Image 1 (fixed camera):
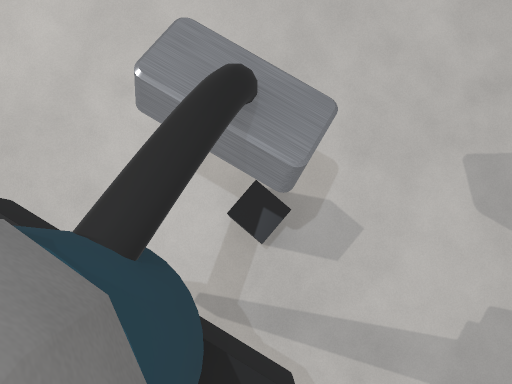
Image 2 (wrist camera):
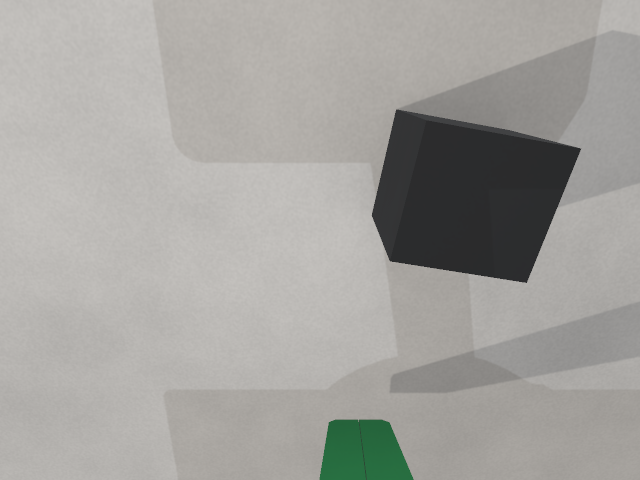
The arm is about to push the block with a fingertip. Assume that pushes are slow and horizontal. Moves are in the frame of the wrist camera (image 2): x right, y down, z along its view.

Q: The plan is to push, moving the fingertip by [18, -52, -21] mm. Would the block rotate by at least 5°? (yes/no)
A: yes
